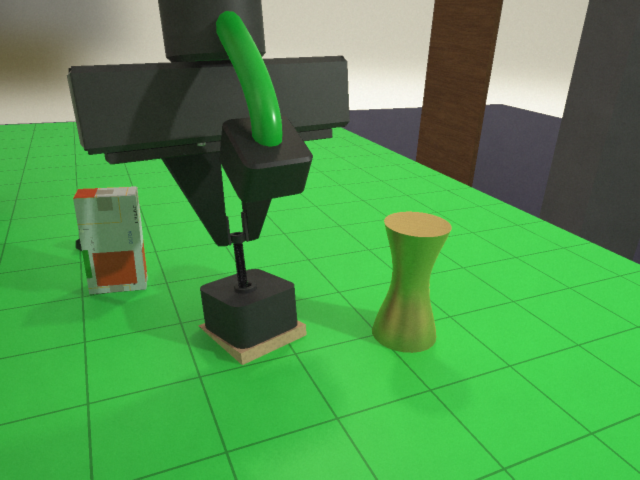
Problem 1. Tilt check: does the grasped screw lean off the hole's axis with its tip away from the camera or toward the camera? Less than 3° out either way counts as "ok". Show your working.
Tip at (243, 286)
30 mm back along its center line: (237, 239)
If it were straight, that would be at (237, 239)
The difference has a component of 0.0 px toward the camera
At about 0.49 px/mm, that's 0.0 / 0.49 = 0.0 mm
Its back end leans asin(0.0 / 30) = 0° that way
Final answer: ok
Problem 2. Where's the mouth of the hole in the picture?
(245, 284)
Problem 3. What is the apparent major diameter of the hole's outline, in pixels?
12 px
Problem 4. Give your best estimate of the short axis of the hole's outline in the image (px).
4 px
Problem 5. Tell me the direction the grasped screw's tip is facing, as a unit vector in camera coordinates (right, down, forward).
[0.07, 0.95, 0.31]
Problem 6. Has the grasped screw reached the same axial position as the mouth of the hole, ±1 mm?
Yes
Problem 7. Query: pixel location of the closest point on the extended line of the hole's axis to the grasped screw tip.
(245, 284)
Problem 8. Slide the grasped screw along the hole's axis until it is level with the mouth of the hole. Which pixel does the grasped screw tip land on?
(243, 286)
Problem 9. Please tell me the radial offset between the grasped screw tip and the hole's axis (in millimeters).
2.5 mm
